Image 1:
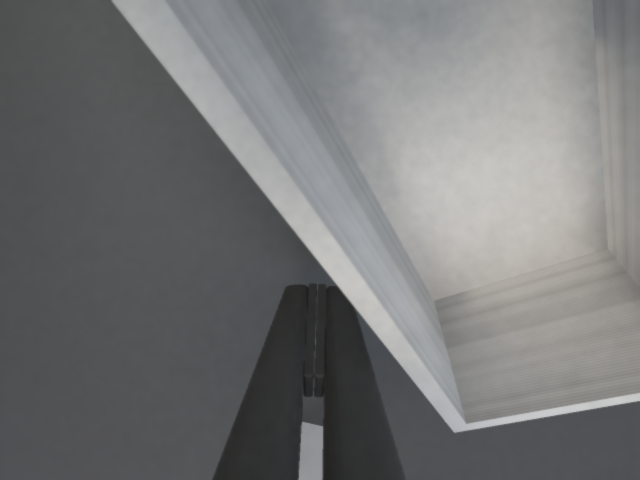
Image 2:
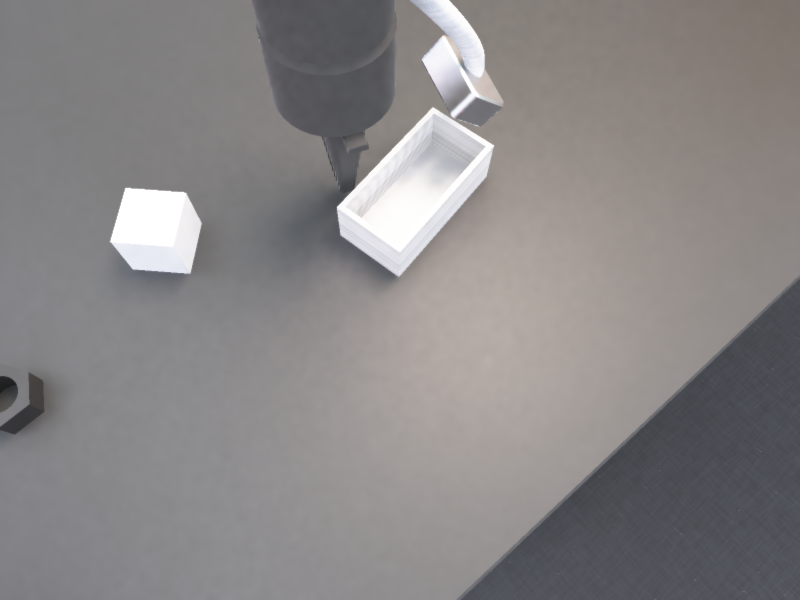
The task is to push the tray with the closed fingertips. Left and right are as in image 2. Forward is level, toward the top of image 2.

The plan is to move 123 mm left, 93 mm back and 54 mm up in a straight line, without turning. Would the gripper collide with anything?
No.
